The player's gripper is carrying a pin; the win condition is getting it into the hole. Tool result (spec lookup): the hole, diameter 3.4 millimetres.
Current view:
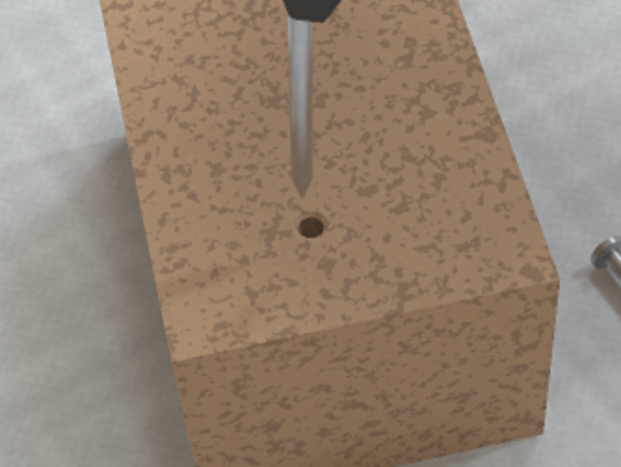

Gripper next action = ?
Tilt the pin's rear end 3 degrees to the left, pivoting on its tip. Shift the pin 1 mm to the right and 3 mm away from the viewer. Then slide it straight in.

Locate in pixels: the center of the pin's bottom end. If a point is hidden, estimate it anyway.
(302, 197)

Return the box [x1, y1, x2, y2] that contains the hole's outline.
[297, 214, 323, 235]

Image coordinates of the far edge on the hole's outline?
(309, 214)

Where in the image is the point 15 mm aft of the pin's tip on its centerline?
(301, 116)

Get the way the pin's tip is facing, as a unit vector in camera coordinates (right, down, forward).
[0.01, 0.59, 0.81]

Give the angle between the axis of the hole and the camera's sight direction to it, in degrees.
36

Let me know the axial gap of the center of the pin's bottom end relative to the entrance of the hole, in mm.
10

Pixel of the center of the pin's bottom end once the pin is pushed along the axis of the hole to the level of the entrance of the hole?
(307, 245)

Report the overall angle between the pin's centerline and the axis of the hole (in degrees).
3
